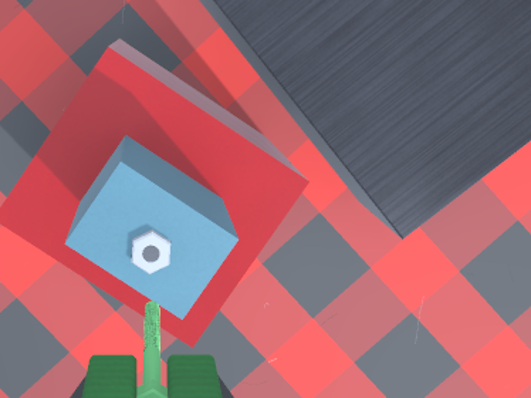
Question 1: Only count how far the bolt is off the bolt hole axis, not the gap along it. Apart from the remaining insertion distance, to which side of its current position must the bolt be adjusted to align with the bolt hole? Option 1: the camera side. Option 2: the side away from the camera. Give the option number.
1

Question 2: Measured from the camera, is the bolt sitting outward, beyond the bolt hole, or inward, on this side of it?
Outward

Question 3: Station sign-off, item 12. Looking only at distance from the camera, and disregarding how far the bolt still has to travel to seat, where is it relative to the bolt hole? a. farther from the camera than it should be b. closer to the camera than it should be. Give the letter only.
a

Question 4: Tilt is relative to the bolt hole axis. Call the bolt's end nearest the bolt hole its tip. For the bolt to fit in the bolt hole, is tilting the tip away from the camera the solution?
No

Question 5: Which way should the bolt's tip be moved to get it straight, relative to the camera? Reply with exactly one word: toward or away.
toward

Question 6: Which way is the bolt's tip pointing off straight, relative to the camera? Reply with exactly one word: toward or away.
away
